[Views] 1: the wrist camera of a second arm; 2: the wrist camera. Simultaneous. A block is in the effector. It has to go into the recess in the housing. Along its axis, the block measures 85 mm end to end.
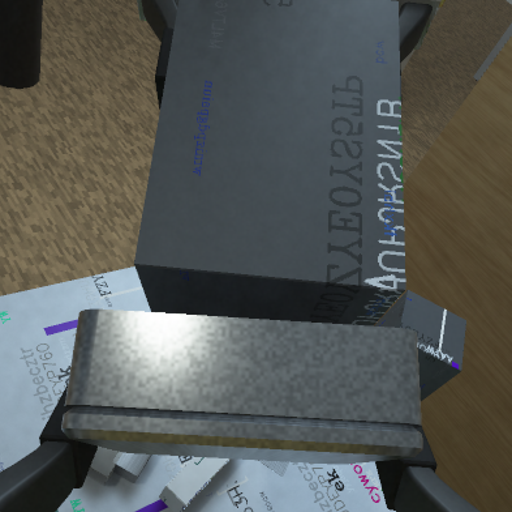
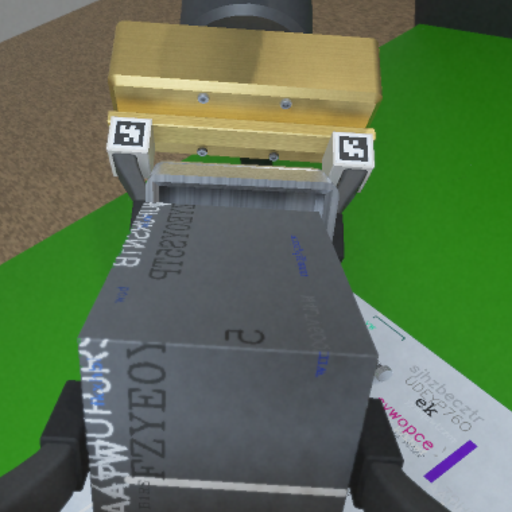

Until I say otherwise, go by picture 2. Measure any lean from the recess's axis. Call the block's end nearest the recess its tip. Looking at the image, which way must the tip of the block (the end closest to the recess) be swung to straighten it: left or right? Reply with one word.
left

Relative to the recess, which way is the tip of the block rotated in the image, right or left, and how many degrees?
Right, 2 degrees

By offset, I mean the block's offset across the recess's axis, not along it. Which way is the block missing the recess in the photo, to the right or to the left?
It's missing it to the left.

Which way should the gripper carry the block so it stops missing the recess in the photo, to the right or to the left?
It should carry it to the right.

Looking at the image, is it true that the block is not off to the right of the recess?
Yes

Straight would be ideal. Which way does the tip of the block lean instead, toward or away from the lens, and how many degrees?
Toward the lens, 2°

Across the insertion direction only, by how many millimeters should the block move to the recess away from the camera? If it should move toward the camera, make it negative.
-1 mm

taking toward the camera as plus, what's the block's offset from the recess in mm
-1 mm
